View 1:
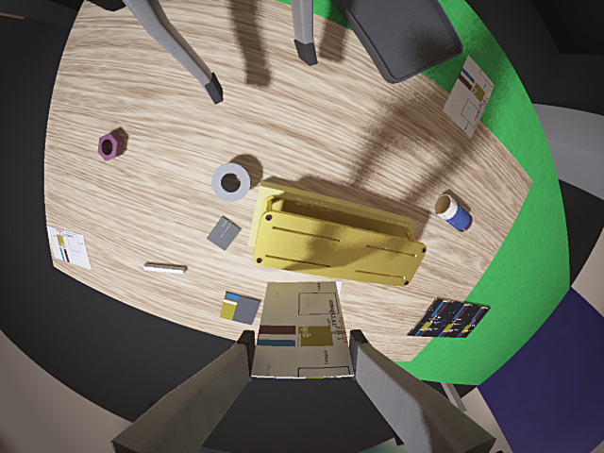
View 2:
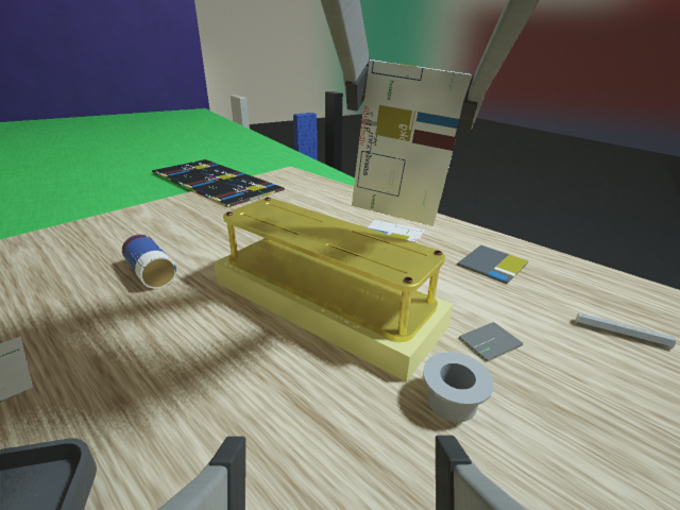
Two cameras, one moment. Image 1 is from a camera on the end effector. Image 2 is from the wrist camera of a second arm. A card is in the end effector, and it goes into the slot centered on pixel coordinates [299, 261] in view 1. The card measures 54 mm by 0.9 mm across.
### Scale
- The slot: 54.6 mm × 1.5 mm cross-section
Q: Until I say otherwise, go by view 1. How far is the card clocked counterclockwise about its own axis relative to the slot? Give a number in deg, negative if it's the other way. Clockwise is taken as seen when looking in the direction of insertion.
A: 15
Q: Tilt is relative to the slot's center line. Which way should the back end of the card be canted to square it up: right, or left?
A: It should be canted right.
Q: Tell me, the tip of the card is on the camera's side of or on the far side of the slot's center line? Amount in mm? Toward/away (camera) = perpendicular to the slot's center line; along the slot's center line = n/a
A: 10.9 mm to the far side
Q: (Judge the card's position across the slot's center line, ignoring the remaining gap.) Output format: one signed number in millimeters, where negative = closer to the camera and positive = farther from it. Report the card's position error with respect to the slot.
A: 10.9
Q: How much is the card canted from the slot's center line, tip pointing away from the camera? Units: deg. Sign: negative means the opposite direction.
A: 2
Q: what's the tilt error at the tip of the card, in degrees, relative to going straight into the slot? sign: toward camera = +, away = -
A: -2°
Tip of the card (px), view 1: (301, 282)
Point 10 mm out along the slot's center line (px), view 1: (300, 268)
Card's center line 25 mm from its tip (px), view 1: (301, 303)
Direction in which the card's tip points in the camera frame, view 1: [0.00, -0.40, 0.92]
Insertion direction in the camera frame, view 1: [-0.10, -0.42, 0.90]
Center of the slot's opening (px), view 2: (386, 241)
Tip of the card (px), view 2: (391, 215)
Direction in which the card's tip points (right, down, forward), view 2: [-0.10, 0.84, 0.53]
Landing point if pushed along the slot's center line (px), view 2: (389, 234)
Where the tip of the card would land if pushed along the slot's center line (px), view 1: (300, 272)
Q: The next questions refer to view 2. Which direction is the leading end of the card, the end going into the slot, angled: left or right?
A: left
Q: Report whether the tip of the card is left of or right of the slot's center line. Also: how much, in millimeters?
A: 1.5 mm right
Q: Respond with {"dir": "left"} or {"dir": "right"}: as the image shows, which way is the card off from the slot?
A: {"dir": "right"}
